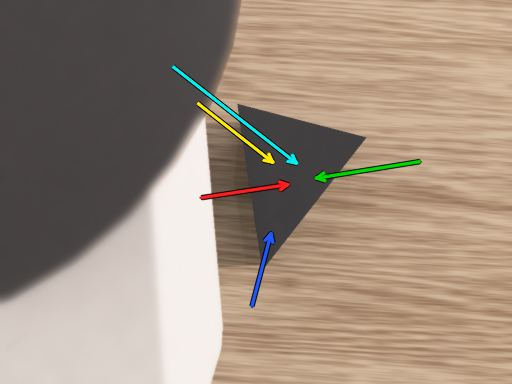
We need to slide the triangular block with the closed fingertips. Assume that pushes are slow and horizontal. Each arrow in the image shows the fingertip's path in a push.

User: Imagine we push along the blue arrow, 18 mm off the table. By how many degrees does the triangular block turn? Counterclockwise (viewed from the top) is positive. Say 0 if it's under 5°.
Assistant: 0
